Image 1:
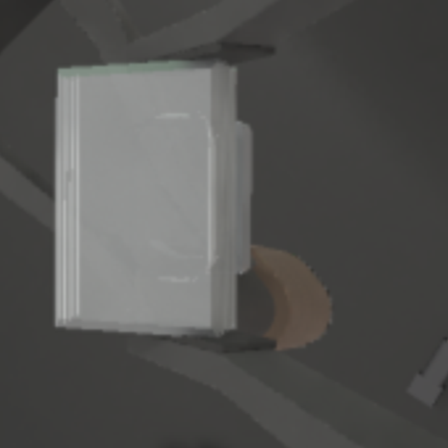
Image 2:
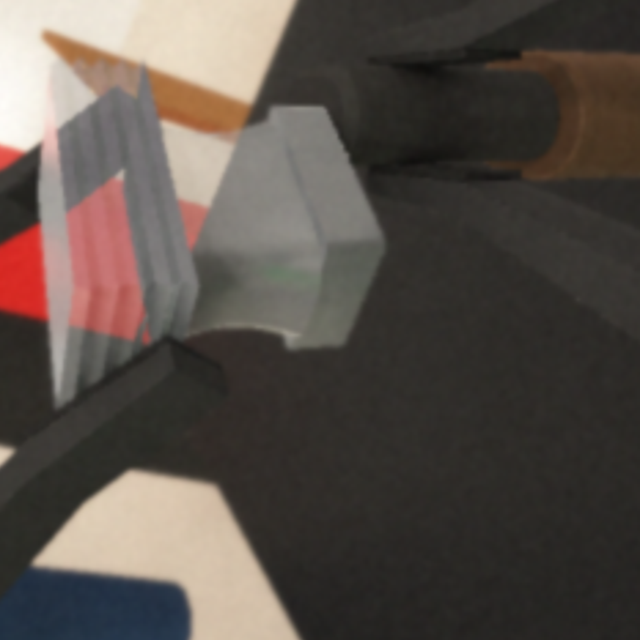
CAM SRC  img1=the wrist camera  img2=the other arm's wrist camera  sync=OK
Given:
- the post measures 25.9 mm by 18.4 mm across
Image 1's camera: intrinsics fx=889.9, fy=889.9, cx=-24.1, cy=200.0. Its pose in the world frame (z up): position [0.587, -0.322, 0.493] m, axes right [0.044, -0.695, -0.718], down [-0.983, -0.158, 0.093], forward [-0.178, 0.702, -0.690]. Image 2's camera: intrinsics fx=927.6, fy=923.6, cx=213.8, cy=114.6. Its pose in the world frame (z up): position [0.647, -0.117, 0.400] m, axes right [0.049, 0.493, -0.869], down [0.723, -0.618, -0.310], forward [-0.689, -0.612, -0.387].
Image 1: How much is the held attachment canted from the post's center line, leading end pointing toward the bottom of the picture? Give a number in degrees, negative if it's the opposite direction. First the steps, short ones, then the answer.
Leading end at (194, 197)
30 mm back along its center line: (157, 197)
If it were straight, that would be at (146, 182)
The difference has a component of 13.9 px toward the bottom of the picture
At about 4.99 px/mm, that's 13.9 / 4.99 = 2.8 mm
Its tail end leans asin(2.8 / 30) = 5° that way, so its leading end points toward the top of the picture
Final answer: -5

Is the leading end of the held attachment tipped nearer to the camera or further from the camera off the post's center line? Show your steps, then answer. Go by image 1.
If it were straight, the held attachment would be seen about 19° from end-on
It's seen about 14° from end-on
Its tail end leans 19 - 14 = 5° nearer to the camera, so its leading end points further from the camera
Final answer: Further

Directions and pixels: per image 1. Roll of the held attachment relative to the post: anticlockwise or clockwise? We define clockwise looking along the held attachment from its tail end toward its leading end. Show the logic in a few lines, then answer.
Across its leading end, its midline runs from (193, 269) to (194, 125)
Matched to the post, that would run from (240, 254) to (149, 142)
So it's rolled about 39° clockwise
Final answer: Clockwise

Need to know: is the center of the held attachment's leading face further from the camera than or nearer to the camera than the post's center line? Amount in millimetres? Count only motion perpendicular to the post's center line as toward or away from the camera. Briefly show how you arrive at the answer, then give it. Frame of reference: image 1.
Image 1: leading end at (194, 197), post at (177, 296)
Image 2: leading end at (333, 222), post at (312, 115)
Let g be the gap along the axis, d the offset away from image 1's camera, and s the offset downward in image 1
s ≈ -23.3 mm
In image 1 it looks -3.8 mm out along the axis: 0.32 g + 0.93 d + 0.16 s = -3.8
In image 2 it looks -3.4 mm out along the axis: 0.87 g - 0.36 d + 0.33 s = -3.4
Solving: g = 4.3 mm, d = -1.6 mm
Final answer: Nearer, 1.6 mm

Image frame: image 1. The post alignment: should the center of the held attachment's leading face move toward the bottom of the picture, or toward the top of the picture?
Down

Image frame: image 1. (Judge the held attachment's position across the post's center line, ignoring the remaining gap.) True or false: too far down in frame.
False
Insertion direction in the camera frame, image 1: [0.52, 0.10, 0.85]
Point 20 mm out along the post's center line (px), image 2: (213, 115)
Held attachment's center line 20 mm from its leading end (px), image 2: (218, 225)
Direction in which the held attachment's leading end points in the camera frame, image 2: [0.96, 0.01, 0.27]
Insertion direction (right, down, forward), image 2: [0.92, 0.00, 0.39]
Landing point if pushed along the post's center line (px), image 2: (354, 221)
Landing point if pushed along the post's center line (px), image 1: (199, 199)
